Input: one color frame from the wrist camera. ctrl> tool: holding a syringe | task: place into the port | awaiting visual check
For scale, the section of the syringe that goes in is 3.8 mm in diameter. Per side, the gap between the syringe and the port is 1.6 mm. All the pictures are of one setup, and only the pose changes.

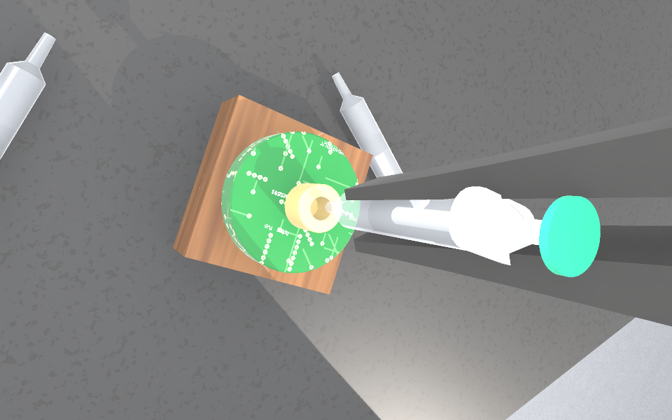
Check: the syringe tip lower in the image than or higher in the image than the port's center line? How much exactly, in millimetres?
higher, 0.8 mm
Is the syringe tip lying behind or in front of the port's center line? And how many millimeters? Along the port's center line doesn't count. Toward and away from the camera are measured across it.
behind, 1.4 mm
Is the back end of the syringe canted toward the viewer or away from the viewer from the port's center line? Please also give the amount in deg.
toward, 0.2°
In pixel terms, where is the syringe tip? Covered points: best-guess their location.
(329, 207)
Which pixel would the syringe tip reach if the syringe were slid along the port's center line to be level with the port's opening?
(325, 206)

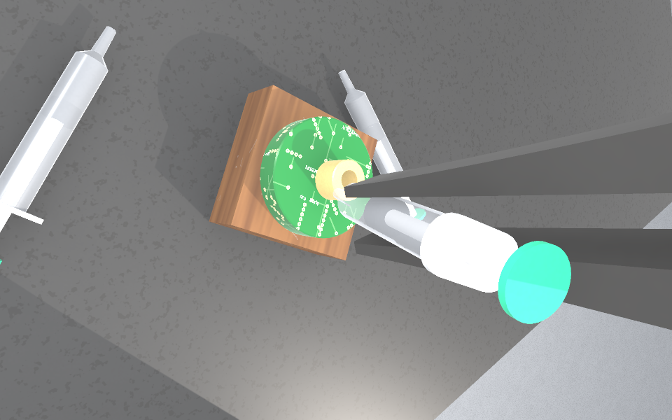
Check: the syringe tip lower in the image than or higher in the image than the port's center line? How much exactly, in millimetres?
lower, 4.2 mm
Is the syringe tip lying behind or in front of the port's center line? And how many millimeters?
in front, 19.8 mm
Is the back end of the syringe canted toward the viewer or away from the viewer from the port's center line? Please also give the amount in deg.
toward, 14.5°
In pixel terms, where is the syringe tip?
(337, 193)
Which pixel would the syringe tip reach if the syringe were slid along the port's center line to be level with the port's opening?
(301, 192)

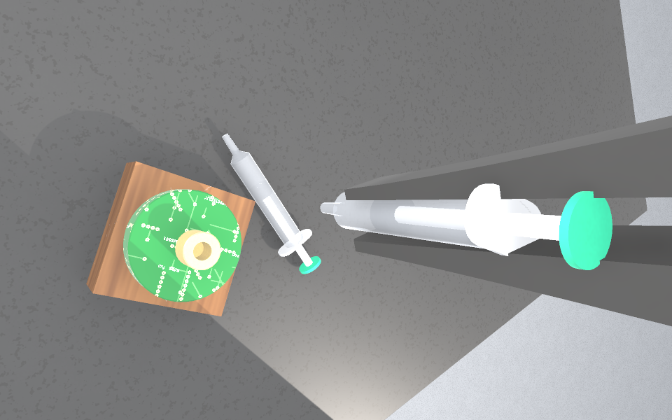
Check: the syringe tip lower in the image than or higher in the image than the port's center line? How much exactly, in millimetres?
higher, 22.1 mm
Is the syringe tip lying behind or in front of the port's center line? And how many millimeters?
behind, 11.8 mm
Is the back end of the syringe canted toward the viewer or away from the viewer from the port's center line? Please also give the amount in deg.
toward, 0.8°
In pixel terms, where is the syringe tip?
(324, 207)
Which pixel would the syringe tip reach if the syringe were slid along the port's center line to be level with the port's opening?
(244, 201)

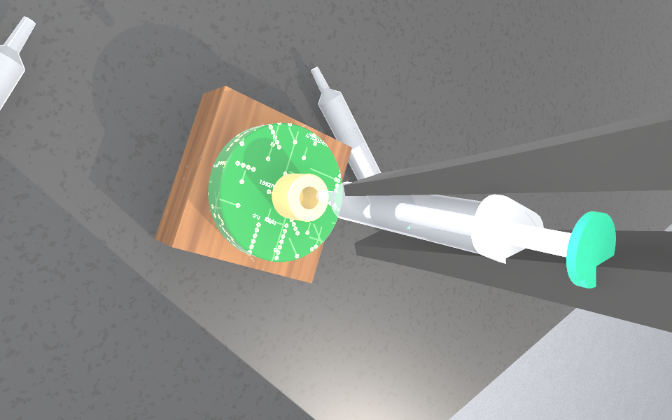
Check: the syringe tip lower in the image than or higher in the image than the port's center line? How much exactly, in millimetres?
higher, 1.1 mm
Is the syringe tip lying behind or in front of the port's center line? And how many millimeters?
in front, 1.2 mm
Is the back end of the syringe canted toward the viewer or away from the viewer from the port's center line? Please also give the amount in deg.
away, 1.1°
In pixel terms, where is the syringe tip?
(320, 195)
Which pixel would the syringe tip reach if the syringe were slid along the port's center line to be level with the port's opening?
(306, 194)

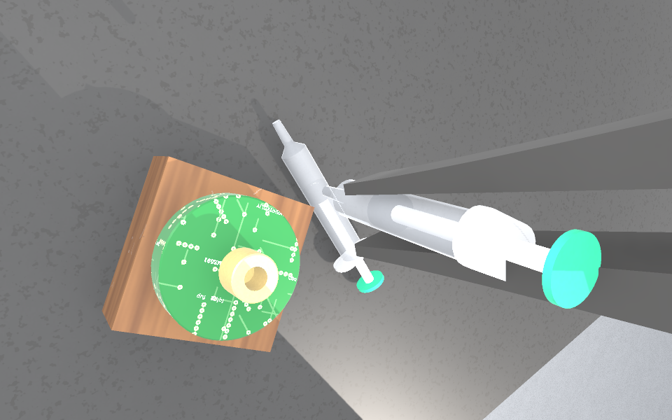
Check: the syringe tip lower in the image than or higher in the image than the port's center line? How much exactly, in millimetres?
higher, 29.9 mm
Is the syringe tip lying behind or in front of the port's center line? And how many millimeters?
behind, 10.1 mm
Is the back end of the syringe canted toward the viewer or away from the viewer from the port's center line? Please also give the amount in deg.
toward, 0.8°
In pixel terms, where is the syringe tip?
(326, 191)
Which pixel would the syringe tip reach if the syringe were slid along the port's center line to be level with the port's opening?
(316, 189)

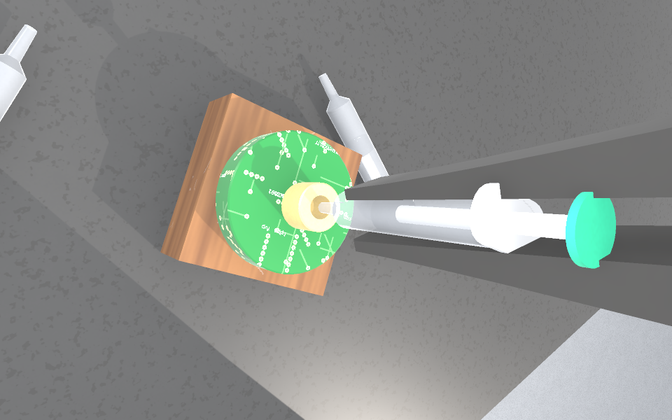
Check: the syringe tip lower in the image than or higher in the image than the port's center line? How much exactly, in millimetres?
0.0 mm
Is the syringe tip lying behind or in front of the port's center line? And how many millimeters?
0.0 mm
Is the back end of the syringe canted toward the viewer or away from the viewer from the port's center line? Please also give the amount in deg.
0.0°
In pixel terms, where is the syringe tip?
(322, 207)
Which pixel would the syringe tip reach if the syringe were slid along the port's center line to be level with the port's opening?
(320, 207)

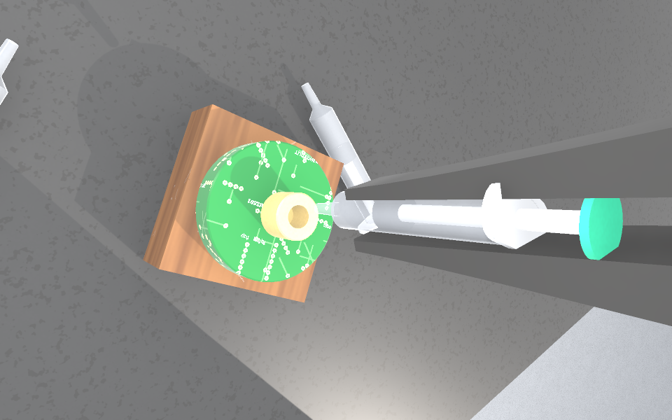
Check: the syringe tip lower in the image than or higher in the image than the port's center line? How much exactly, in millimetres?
higher, 3.1 mm
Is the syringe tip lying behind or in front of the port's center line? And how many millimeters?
behind, 2.4 mm
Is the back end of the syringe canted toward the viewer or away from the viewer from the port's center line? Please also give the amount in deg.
away, 3.5°
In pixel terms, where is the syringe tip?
(318, 208)
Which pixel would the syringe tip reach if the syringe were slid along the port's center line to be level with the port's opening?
(306, 207)
